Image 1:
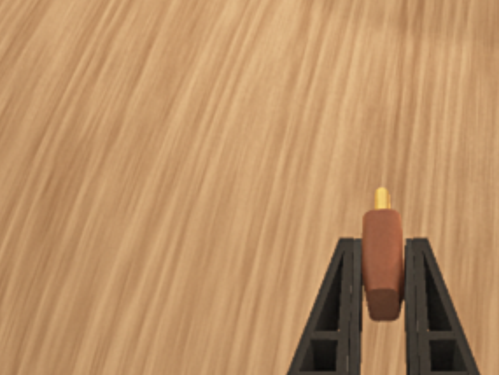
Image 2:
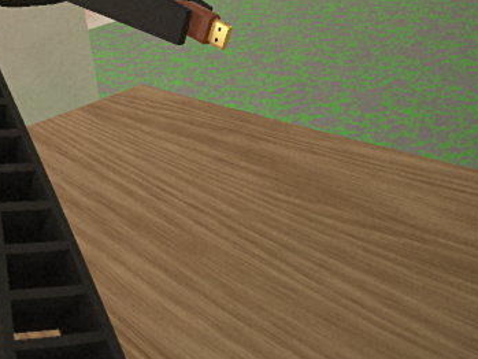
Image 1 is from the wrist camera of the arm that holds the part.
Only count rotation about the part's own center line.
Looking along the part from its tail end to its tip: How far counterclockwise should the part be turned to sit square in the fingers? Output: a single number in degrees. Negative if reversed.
-5
